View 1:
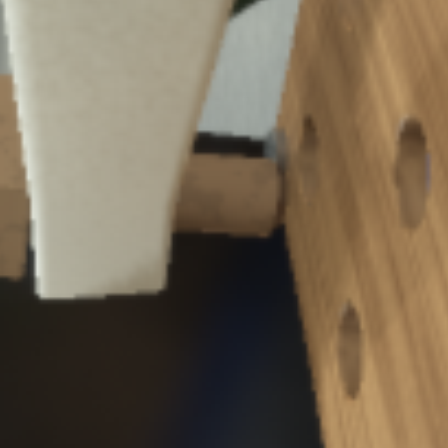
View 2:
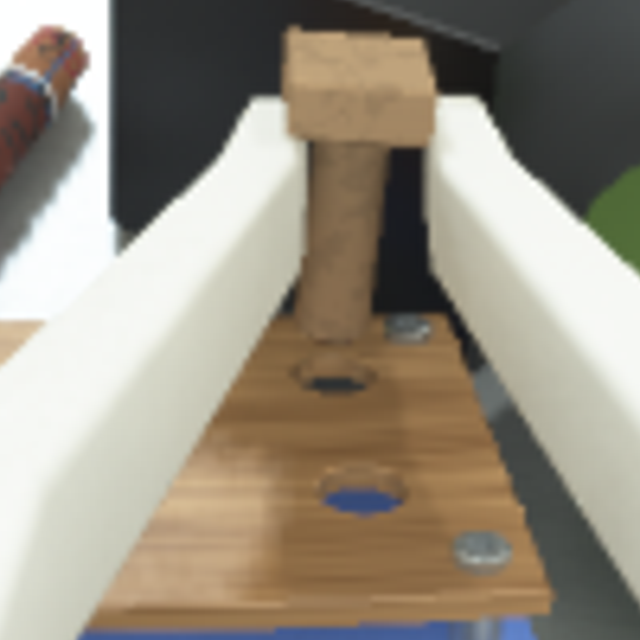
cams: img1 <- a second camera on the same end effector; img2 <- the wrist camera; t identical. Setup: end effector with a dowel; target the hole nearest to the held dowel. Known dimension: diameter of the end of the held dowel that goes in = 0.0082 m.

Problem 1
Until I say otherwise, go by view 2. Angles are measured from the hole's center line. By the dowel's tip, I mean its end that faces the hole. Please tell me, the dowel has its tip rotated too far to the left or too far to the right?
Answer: Too far to the left.
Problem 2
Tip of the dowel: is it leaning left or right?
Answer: Left.
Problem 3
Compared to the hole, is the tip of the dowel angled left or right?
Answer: Left.
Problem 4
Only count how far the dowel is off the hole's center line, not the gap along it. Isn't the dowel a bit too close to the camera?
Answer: No
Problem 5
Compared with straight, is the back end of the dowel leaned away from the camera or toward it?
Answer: Toward the camera
